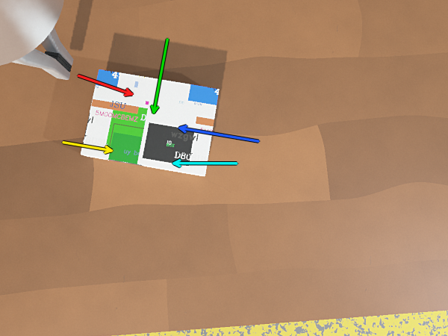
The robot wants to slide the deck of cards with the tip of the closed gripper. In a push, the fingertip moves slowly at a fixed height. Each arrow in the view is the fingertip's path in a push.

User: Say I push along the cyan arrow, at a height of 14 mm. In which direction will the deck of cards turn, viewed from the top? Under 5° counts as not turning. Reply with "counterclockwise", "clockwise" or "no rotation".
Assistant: clockwise
